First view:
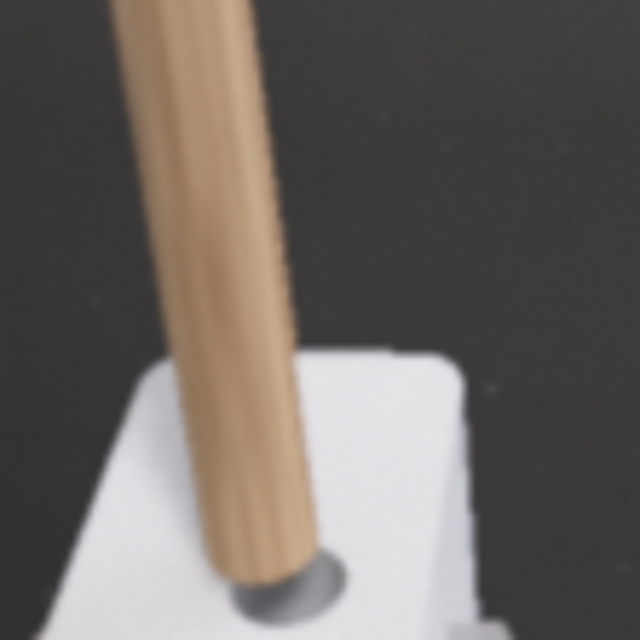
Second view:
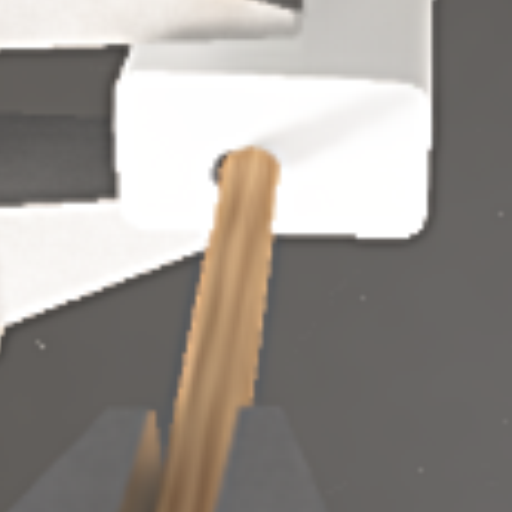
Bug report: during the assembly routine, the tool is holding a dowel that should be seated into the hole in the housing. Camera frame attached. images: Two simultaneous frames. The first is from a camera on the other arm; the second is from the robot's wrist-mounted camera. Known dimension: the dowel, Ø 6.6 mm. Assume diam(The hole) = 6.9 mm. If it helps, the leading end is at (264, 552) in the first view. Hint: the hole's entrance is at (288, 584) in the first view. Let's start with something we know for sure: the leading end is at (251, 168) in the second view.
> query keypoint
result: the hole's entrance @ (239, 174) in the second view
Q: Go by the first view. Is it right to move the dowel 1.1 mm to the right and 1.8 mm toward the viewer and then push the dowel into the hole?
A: Yes. It's already straight, so go ahead.
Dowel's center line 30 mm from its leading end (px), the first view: (195, 101)
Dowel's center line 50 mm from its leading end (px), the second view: (200, 492)
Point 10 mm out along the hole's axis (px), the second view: (228, 226)
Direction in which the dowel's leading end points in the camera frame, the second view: [-0.09, -0.44, 0.90]
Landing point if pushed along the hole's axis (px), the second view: (252, 163)
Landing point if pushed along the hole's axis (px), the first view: (266, 565)
